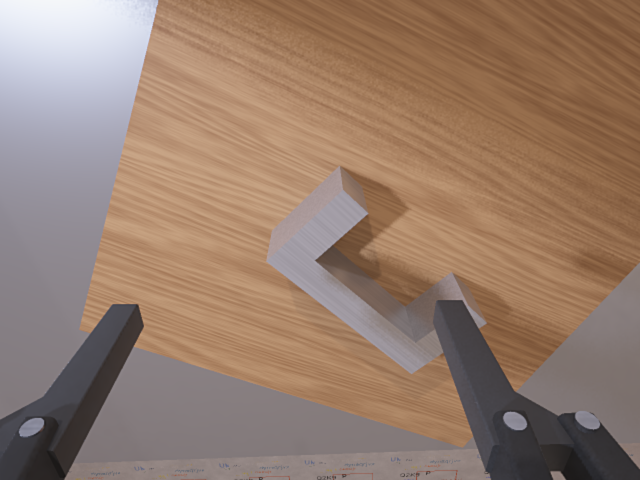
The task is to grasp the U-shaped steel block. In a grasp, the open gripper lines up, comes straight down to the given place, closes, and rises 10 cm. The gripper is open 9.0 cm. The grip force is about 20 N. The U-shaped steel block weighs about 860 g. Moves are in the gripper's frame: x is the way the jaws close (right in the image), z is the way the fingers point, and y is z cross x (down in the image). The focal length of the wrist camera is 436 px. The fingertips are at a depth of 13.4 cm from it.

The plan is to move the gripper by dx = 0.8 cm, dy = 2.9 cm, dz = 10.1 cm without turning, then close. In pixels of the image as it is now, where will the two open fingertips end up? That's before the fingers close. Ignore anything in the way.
(232, 239) and (398, 237)

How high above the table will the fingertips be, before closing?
1.5 cm

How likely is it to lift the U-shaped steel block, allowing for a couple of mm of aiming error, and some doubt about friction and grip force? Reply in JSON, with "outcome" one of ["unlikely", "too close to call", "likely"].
{"outcome": "too close to call"}

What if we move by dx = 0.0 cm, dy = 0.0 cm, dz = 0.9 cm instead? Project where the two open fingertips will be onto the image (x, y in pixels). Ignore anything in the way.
(151, 297) and (427, 293)

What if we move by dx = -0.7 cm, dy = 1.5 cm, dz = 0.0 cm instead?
(129, 352) and (406, 349)

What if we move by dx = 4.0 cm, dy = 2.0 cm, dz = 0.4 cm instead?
(275, 354) and (541, 350)

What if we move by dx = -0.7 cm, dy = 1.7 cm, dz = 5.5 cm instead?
(177, 264) and (383, 262)

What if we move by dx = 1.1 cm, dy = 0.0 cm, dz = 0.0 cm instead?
(175, 315) and (468, 311)

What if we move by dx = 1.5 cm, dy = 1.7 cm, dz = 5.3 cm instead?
(227, 268) and (436, 265)

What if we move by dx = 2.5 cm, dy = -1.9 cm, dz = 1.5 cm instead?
(224, 236) and (509, 233)
